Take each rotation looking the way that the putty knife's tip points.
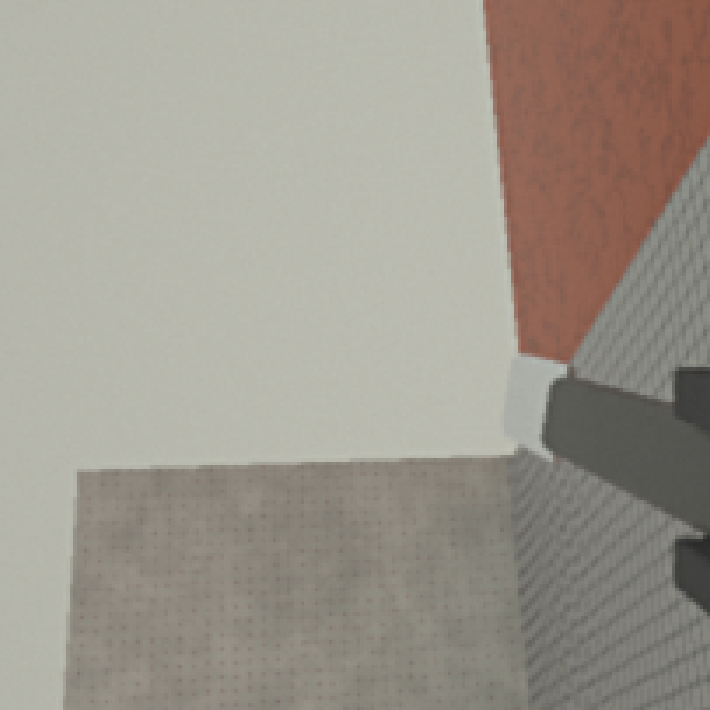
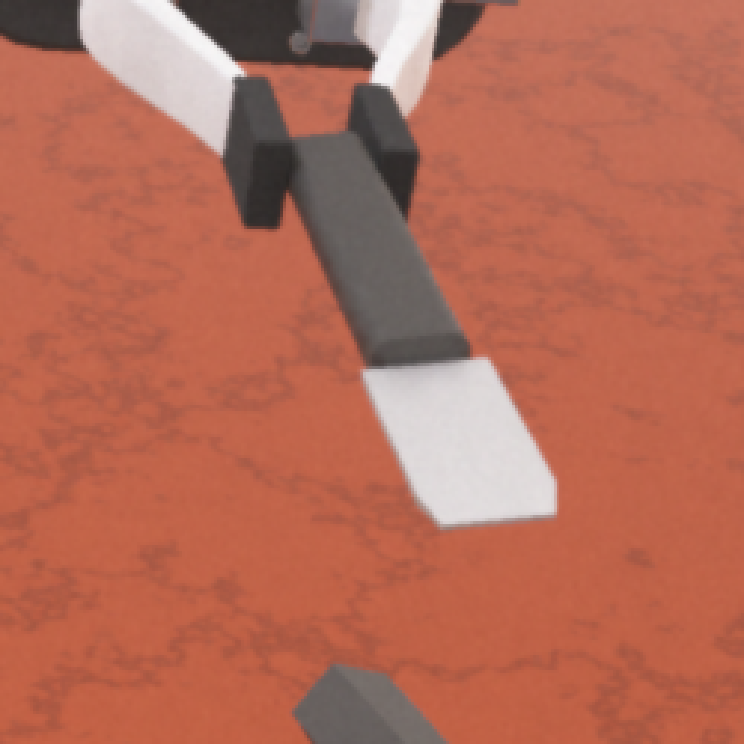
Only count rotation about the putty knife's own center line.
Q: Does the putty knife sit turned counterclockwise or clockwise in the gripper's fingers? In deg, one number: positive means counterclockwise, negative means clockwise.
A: -9.7
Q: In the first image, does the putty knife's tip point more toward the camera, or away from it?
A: away
